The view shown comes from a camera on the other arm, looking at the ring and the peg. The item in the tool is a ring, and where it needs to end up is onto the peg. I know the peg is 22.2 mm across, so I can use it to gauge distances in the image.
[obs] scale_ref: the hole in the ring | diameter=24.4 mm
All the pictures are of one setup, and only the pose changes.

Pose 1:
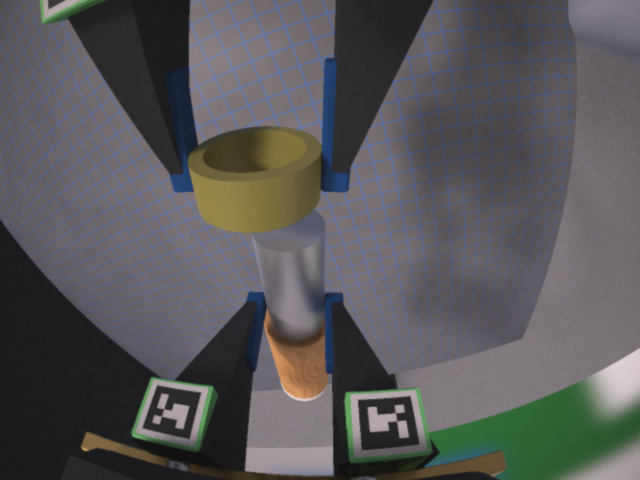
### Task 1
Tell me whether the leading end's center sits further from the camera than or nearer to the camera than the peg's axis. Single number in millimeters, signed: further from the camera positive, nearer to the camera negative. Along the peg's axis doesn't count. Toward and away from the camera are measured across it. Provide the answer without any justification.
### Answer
-4
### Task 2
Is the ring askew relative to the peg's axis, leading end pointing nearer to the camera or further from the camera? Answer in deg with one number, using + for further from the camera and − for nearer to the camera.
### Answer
-0.3
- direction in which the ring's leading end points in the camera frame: [-0.03, 0.75, 0.66]

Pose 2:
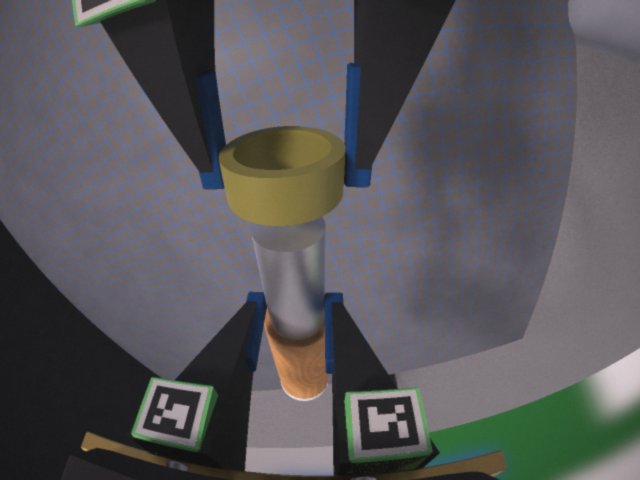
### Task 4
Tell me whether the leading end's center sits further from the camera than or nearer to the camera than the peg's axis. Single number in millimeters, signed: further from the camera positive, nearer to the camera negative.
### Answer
0
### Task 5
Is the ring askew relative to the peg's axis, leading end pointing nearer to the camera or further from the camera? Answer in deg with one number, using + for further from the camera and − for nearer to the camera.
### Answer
0.0
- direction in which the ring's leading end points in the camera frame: [0.00, 0.74, 0.67]

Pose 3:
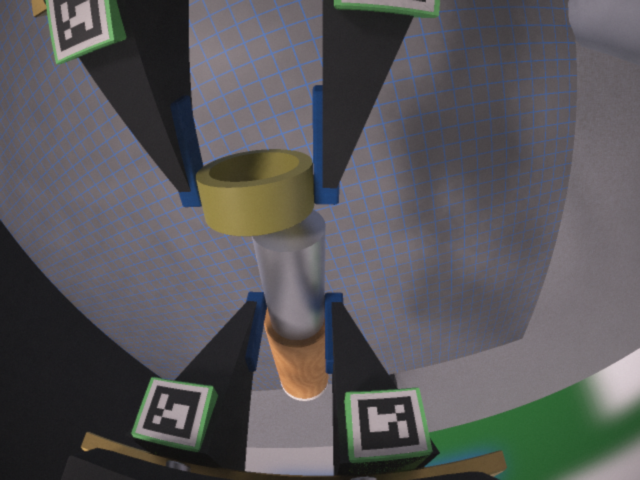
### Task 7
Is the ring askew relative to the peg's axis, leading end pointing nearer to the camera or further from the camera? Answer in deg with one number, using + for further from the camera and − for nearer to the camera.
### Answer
-9.2
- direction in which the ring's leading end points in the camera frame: [0.03, 0.84, 0.55]

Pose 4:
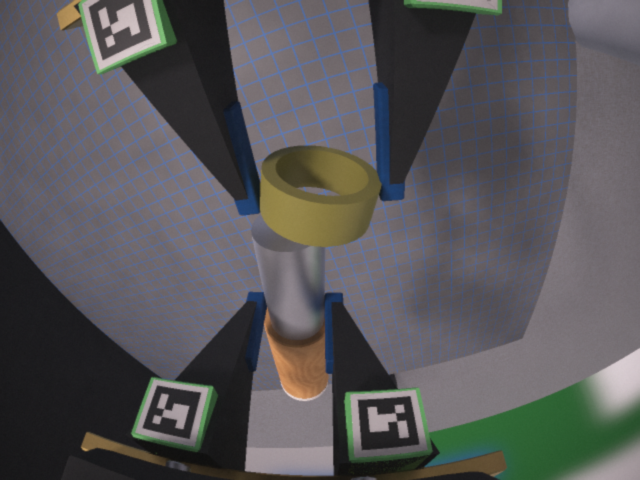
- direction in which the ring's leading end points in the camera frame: [-0.14, 0.74, 0.66]

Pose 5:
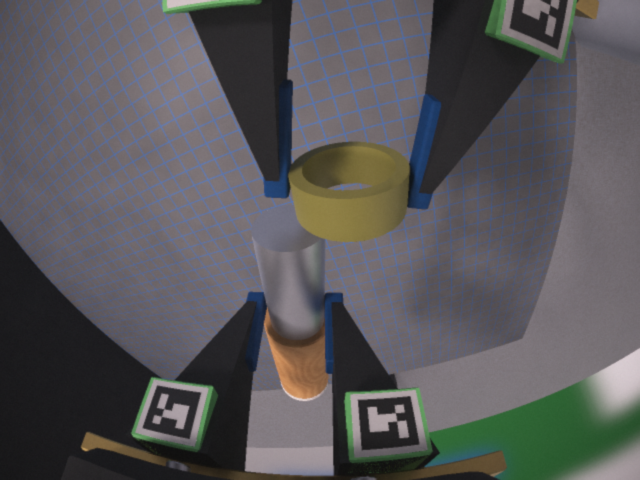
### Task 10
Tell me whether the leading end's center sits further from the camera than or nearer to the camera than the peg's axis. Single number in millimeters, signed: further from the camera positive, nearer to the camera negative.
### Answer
1
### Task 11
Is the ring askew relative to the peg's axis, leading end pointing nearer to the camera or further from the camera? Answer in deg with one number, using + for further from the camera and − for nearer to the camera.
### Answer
-0.1
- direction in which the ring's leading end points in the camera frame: [0.11, 0.74, 0.67]

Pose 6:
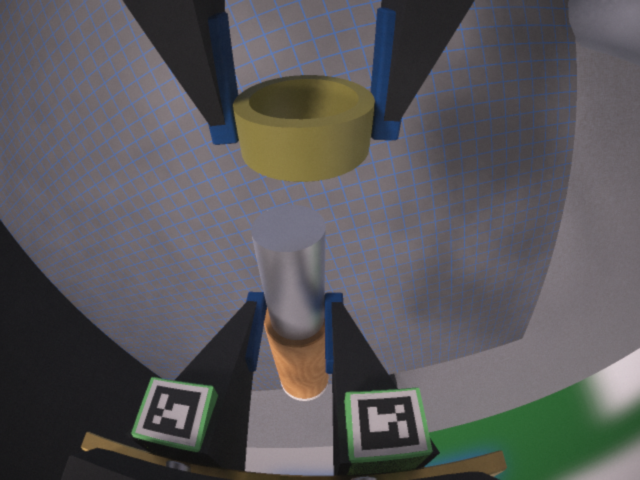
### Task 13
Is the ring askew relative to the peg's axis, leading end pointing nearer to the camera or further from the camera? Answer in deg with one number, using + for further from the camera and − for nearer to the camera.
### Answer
7.9
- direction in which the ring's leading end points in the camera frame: [0.00, 0.64, 0.77]

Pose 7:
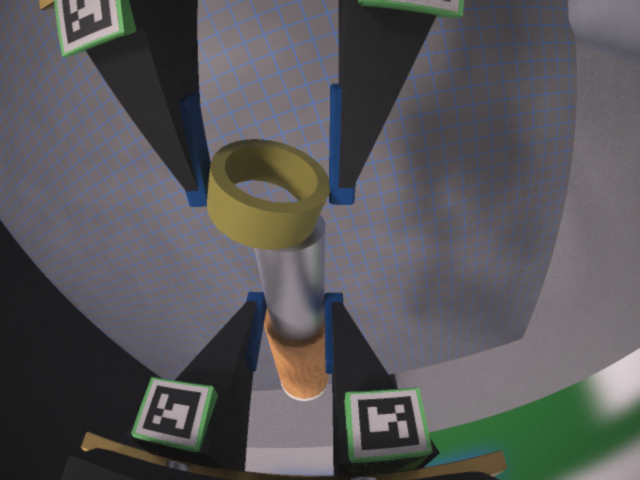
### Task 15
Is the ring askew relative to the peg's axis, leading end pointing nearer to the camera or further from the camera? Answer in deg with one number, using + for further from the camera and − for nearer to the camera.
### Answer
8.0
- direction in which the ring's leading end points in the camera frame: [-0.32, 0.65, 0.69]

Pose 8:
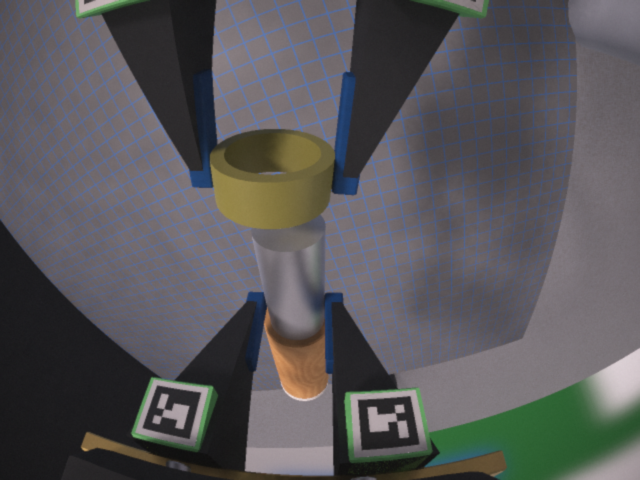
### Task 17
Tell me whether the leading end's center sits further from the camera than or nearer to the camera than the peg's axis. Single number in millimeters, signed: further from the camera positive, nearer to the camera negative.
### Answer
1
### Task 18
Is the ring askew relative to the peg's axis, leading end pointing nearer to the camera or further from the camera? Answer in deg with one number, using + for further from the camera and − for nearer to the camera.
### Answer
1.0
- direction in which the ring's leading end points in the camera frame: [-0.08, 0.74, 0.67]
